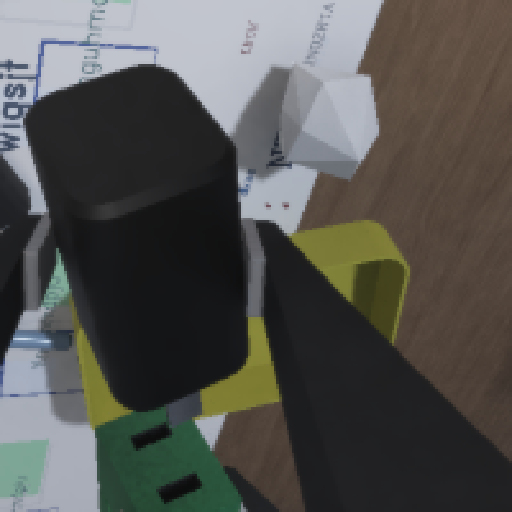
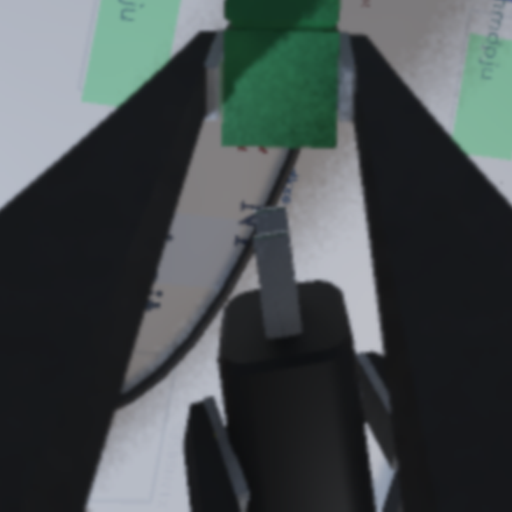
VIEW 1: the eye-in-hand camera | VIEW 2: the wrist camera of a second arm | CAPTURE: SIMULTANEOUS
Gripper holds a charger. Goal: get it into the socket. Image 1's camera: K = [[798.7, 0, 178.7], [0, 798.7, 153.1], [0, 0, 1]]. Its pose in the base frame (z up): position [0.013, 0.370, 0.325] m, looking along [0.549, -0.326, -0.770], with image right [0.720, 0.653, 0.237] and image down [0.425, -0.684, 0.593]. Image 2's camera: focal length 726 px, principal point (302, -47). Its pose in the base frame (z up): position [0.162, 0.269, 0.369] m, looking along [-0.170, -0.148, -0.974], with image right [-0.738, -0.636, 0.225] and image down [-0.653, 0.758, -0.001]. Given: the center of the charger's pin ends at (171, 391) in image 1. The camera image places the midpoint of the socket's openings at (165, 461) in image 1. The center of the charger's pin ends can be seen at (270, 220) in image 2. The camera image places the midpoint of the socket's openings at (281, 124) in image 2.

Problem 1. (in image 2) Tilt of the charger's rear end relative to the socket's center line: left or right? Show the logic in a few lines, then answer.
Tip at (270, 220)
50 mm back along its center line: (306, 488)
If it were straight, that would be at (264, 483)
The difference has a component of 41.8 px right
At about 5.39 px/mm, that's 41.8 / 5.39 = 7.8 mm
Its rear end leans asin(7.8 / 50) = 9° that way, so its tip points left
Answer: right

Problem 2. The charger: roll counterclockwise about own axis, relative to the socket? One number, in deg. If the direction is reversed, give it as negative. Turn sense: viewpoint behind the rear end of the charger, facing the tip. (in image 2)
-3

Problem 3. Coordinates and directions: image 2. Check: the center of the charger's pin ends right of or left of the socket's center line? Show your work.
Tip at (270, 220), socket at (281, 124)
Gap along the axis ≈ 18.2 mm
Pushed straight in, it lands at (272, 122)
Its miss has a component of 9.3 px left
Scale that way ≈ 5.51 px/mm
Offset = 9.3 / 5.51 = 1.7 mm
Answer: left

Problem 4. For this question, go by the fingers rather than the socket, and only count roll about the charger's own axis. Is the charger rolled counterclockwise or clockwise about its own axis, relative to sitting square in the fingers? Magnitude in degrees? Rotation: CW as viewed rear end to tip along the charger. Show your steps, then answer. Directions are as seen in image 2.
Across its tip, its midline runs from (253, 222) to (287, 217)
Square in the fingers, that would run from (254, 225) to (285, 215)
So it's rolled about 24° counterclockwise
Answer: counterclockwise, 24°

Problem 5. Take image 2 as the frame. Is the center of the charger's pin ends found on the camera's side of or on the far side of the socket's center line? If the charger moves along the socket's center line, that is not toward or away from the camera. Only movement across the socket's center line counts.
far side

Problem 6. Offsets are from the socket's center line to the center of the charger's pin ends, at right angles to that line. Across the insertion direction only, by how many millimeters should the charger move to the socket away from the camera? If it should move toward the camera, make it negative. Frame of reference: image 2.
-1.6 mm

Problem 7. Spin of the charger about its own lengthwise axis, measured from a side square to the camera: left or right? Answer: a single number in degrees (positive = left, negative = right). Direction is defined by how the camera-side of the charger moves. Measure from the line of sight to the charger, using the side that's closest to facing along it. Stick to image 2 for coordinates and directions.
2

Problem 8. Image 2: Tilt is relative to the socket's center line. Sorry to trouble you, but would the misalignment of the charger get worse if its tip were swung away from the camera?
Yes

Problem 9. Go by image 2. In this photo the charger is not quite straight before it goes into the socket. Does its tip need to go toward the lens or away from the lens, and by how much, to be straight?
Toward the lens, 2°
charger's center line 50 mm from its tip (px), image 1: (135, 194)
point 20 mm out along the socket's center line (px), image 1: (167, 394)
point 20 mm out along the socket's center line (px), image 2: (279, 233)
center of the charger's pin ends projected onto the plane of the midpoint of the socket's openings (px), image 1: (169, 451)
